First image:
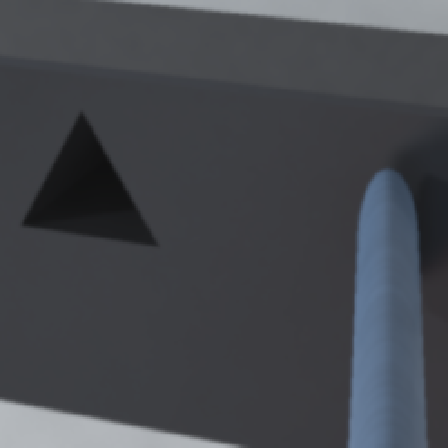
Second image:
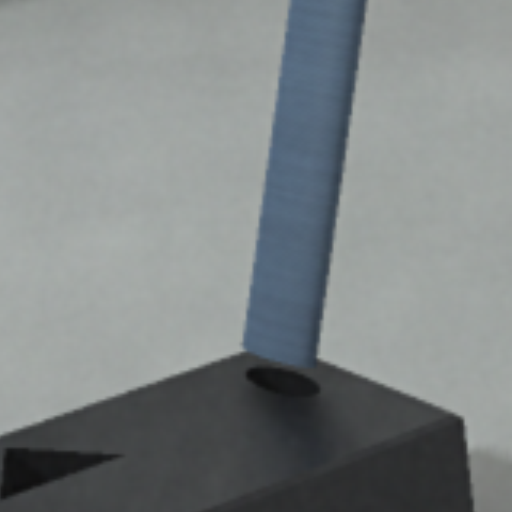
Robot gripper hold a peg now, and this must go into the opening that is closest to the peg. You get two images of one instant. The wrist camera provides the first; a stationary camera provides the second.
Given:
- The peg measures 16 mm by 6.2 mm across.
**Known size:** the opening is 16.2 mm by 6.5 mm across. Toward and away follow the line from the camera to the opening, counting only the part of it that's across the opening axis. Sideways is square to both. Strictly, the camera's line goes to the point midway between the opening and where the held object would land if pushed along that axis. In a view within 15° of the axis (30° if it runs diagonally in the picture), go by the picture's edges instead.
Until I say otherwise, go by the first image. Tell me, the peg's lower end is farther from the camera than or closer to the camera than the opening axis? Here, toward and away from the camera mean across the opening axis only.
closer
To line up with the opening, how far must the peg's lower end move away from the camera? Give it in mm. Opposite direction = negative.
+2
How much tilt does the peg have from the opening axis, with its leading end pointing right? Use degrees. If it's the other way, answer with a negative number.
-15
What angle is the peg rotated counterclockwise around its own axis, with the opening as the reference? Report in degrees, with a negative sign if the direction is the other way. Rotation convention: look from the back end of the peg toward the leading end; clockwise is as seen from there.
0
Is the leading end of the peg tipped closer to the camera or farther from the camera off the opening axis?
farther
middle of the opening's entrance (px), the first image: x=391, y=238
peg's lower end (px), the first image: x=388, y=240
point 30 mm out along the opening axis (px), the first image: x=285, y=379
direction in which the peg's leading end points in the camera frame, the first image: [0.00, -0.23, 0.97]
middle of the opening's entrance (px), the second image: x=282, y=381
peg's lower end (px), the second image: x=278, y=356
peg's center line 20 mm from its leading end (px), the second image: x=298, y=214
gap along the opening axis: 3 mm
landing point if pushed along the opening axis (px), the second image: x=281, y=377
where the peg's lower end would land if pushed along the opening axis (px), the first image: x=397, y=227
